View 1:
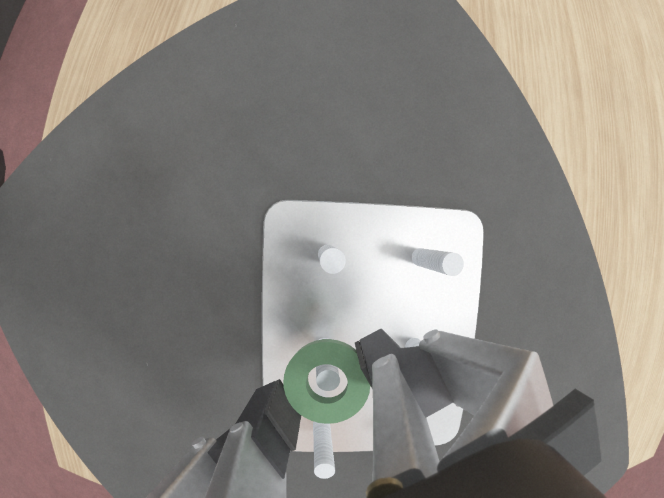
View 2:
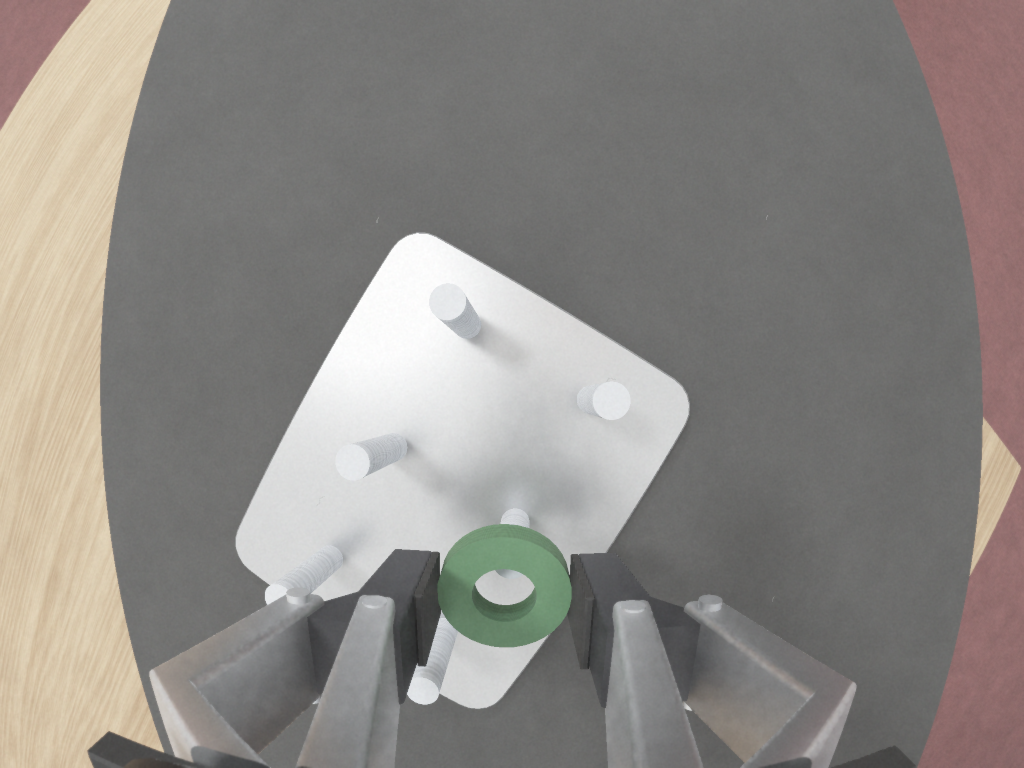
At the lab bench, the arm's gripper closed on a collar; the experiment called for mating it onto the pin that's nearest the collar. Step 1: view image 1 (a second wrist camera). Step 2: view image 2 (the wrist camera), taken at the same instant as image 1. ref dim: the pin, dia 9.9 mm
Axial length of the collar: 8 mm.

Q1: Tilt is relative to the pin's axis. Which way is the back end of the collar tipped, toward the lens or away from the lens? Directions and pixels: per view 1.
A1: Toward the lens
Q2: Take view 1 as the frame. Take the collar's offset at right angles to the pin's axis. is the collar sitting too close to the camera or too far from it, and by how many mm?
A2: too close to the camera, 3.5 mm
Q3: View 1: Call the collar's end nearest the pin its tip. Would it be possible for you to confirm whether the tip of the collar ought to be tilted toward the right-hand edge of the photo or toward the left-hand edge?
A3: It ought to be tilted toward the left-hand edge.
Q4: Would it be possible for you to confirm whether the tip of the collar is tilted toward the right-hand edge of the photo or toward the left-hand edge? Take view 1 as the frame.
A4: It is tilted toward the right-hand edge.
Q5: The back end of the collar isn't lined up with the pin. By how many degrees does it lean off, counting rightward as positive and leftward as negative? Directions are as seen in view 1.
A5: -5°
